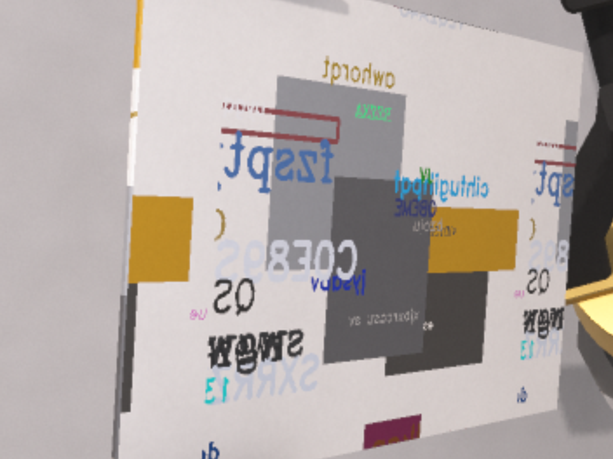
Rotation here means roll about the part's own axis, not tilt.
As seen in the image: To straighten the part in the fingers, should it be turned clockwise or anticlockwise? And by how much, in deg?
anticlockwise, 4.0°
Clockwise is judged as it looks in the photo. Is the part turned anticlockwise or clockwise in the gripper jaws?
clockwise
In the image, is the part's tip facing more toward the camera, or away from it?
away
